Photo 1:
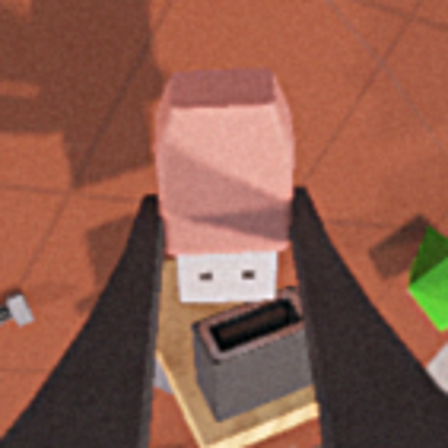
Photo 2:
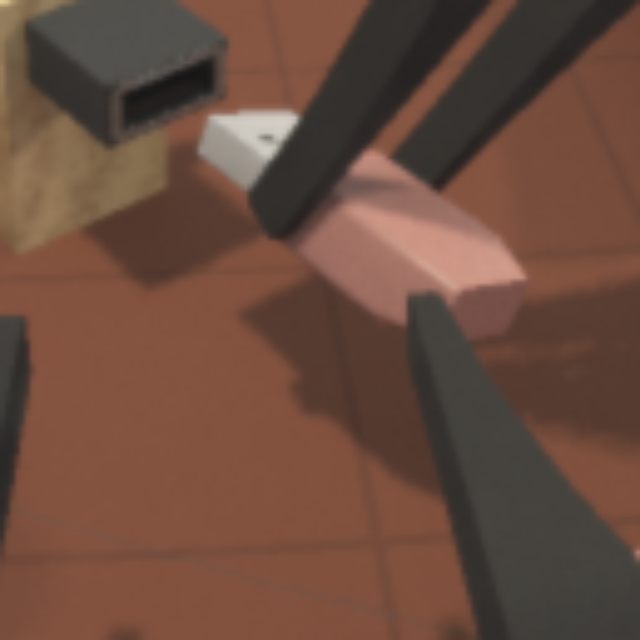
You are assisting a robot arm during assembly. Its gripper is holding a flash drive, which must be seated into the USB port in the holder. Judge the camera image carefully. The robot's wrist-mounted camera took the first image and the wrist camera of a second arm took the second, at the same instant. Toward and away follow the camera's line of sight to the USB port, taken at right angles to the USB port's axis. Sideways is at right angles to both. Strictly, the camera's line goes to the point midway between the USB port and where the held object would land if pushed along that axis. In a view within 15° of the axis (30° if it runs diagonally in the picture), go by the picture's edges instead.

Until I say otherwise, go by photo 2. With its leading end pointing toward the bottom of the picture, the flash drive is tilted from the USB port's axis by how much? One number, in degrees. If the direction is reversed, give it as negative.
1
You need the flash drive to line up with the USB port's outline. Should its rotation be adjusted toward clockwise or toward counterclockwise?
It should be adjusted toward counterclockwise.
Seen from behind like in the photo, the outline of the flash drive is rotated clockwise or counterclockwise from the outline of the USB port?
clockwise
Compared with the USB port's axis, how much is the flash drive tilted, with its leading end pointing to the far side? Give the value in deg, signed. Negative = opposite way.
1
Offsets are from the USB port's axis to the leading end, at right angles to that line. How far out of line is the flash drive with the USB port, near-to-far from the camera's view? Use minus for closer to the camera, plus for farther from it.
+3.3 mm
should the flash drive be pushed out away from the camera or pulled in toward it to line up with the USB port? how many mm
pulled in toward the camera, 3.3 mm
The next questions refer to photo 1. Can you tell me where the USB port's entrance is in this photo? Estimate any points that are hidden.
[255, 324]
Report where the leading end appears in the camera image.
[227, 287]
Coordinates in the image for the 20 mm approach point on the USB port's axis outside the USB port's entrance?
[255, 230]
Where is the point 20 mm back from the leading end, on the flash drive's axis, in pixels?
[224, 185]
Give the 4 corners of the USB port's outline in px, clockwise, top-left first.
[205, 326], [288, 295], [304, 321], [220, 354]
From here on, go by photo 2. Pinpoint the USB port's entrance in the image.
[169, 93]
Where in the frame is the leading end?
[244, 132]
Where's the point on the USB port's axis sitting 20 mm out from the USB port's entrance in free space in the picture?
[291, 188]
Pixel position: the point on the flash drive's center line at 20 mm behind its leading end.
[374, 229]
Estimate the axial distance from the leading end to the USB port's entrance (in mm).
8.6
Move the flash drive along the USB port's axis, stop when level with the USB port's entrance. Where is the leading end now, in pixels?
[194, 93]
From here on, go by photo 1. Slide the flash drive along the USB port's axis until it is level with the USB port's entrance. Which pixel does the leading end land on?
[228, 325]
